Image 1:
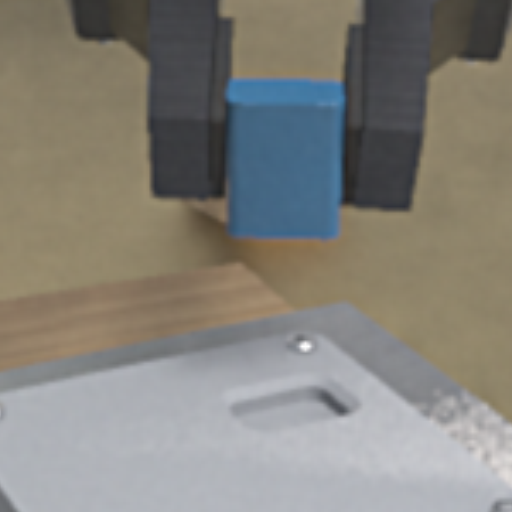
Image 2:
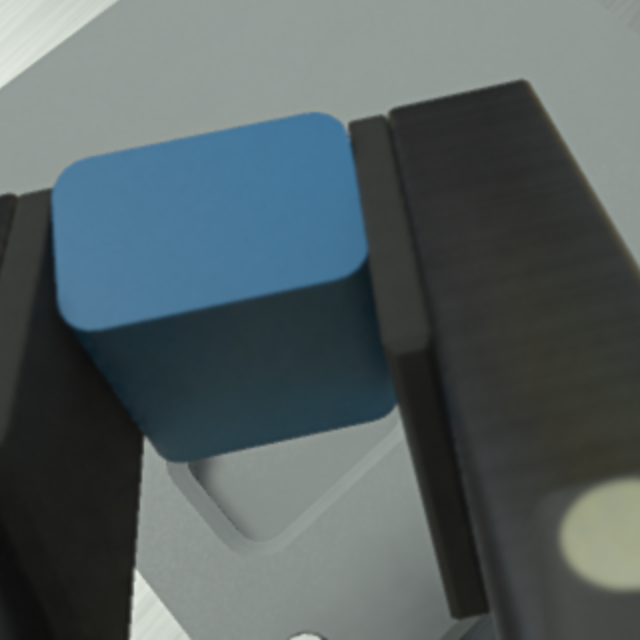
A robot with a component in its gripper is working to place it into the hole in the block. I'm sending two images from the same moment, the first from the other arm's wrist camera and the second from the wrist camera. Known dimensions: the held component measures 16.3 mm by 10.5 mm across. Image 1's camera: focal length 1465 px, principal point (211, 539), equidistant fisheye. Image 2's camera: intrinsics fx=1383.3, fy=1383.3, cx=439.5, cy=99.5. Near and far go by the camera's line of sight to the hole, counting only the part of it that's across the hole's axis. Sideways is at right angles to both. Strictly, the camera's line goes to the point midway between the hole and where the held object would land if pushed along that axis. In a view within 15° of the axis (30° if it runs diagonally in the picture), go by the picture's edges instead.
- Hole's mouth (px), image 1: (290, 401)
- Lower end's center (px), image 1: (283, 223)
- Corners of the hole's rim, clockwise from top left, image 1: (223, 396), (319, 375), (357, 406), (259, 429)
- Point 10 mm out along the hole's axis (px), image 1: (294, 343)
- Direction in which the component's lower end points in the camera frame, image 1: [0.01, 0.79, 0.61]
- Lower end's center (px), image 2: (269, 366)
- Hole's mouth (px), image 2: (291, 428)
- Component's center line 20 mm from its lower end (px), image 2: (210, 223)
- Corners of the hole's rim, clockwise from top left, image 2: (171, 450), (325, 315), (411, 406), (254, 551)
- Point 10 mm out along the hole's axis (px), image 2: (269, 393)
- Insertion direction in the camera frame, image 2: [0.08, 0.49, 0.87]
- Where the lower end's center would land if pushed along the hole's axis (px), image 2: (330, 471)
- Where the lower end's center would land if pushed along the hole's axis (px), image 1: (273, 387)
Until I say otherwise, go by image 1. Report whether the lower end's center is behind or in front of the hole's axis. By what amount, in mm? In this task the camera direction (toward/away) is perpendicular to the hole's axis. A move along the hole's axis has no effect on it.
Behind, 4 mm
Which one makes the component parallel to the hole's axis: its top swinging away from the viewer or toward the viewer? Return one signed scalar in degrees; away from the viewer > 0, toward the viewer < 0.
3.6
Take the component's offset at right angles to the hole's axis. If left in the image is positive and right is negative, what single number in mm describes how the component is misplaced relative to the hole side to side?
+3 mm
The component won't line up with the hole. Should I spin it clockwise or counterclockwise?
Spin it 30.7° counterclockwise.
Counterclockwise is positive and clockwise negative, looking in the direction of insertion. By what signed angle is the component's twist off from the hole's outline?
-30.7°
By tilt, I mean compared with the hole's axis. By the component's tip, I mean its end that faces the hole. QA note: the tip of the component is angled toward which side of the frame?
Right
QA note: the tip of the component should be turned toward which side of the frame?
Left
